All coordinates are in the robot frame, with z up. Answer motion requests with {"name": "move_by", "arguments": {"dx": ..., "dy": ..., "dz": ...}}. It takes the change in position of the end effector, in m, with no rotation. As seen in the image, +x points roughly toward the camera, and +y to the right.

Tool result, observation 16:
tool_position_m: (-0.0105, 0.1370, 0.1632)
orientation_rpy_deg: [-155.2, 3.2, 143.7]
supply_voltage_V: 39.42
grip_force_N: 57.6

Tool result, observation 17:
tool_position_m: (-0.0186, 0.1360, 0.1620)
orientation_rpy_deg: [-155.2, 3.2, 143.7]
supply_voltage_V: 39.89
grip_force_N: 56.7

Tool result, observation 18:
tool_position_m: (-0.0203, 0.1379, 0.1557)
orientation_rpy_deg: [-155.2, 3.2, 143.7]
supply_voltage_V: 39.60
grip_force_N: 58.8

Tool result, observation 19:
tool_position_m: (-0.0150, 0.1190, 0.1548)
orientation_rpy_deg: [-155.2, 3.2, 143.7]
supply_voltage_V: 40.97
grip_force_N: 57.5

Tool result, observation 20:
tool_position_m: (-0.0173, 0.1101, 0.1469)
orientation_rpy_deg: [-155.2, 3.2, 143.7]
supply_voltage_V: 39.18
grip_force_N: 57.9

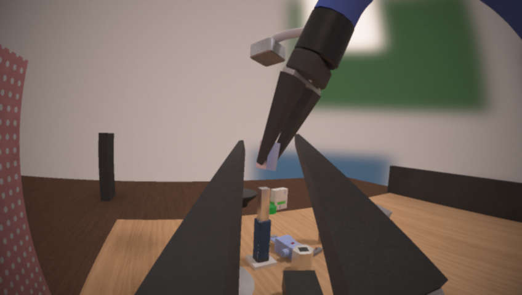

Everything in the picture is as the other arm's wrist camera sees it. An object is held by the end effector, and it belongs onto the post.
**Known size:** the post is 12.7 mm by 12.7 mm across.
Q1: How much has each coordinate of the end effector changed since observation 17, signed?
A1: (0.0013, -0.0259, -0.0151)
